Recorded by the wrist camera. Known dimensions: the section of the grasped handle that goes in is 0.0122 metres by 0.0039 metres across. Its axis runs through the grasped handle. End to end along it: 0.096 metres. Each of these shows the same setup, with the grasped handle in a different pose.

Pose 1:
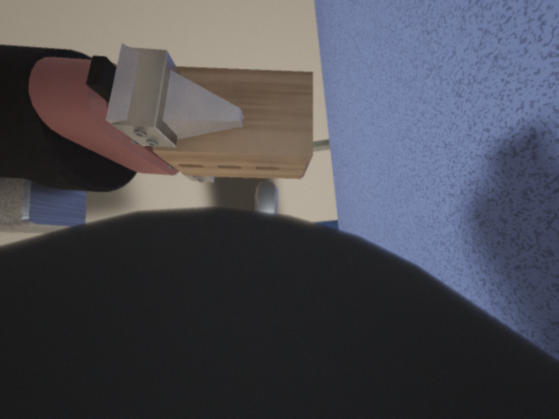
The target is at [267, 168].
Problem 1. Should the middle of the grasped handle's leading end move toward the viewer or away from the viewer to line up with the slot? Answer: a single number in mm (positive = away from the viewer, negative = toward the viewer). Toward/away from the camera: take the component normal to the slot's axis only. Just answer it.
0.0
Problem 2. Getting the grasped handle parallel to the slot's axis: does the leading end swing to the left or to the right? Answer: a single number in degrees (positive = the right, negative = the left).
0.0
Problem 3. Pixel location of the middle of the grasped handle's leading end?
[267, 182]

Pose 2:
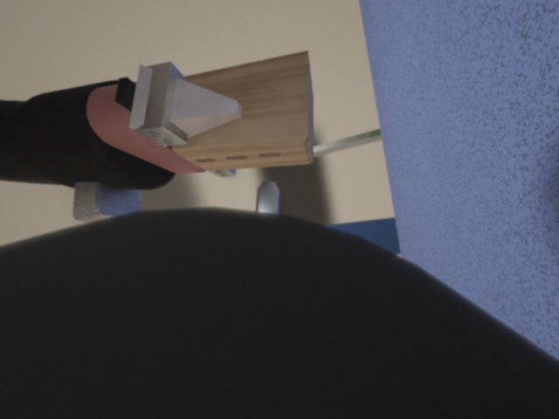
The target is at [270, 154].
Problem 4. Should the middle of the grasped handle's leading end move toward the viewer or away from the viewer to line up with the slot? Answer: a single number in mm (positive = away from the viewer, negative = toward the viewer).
1.7
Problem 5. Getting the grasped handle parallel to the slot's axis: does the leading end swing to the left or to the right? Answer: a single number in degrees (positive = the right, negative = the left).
-1.3
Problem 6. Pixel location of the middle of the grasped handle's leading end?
[268, 182]

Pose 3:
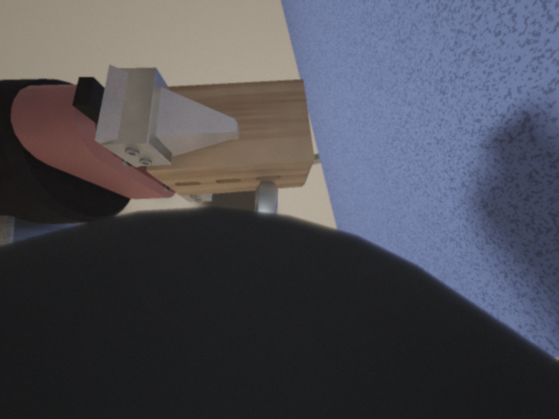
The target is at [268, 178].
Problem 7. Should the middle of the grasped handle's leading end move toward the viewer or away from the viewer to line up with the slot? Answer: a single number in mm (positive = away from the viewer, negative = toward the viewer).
-3.6
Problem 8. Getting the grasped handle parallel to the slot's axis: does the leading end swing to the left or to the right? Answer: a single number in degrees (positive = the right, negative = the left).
-6.2
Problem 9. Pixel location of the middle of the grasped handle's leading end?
[267, 182]

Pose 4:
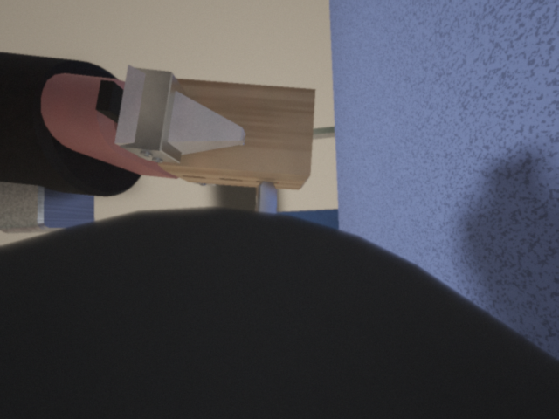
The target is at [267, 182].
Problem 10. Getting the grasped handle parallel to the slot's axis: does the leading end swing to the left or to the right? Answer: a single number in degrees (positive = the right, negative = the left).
2.1
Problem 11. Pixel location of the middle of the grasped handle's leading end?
[267, 182]

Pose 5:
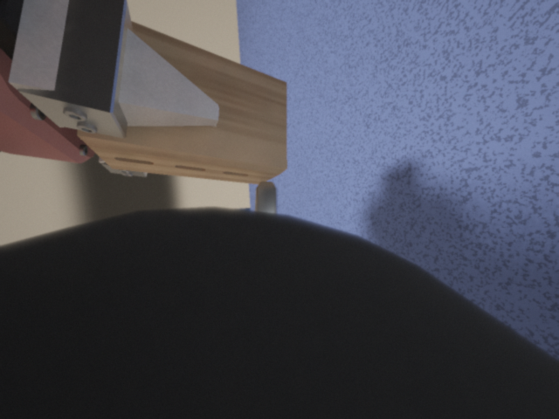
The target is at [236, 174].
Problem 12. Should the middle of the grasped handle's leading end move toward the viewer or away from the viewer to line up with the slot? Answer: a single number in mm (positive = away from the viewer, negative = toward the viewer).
-5.5
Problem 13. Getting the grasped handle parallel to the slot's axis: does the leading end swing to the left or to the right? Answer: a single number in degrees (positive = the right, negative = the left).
-2.0
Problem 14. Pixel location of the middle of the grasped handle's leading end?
[267, 182]

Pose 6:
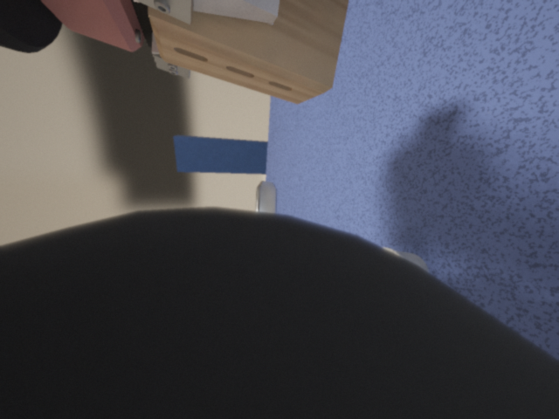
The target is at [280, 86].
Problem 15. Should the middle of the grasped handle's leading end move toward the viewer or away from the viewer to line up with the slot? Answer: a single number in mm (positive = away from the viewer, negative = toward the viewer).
4.1
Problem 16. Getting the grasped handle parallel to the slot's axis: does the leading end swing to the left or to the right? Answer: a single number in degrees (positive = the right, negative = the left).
5.6
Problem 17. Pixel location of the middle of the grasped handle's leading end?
[267, 182]
